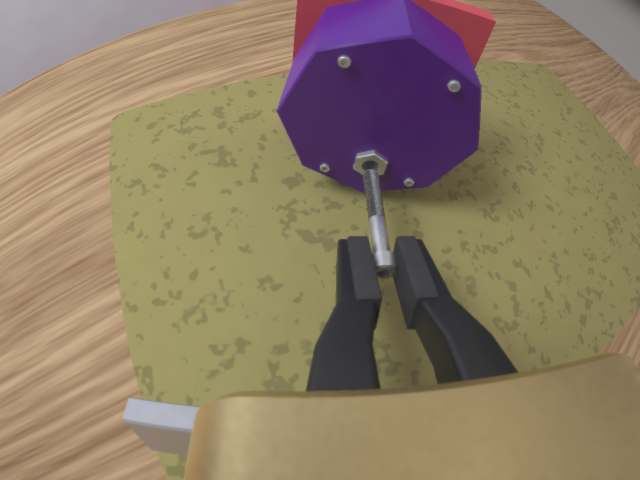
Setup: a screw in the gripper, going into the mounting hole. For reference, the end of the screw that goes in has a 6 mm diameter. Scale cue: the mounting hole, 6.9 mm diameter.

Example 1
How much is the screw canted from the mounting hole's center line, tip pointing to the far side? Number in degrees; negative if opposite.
1
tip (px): (370, 174)
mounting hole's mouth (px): (370, 166)
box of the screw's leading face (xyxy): [362, 169, 377, 179]
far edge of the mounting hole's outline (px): (370, 172)
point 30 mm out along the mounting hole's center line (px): (368, 231)
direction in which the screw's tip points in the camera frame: [-0.02, -0.84, 0.54]
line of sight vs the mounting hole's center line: 47°
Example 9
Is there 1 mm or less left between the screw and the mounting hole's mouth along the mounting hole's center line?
no
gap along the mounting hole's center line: 4.2 mm
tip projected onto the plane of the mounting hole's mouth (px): (370, 166)
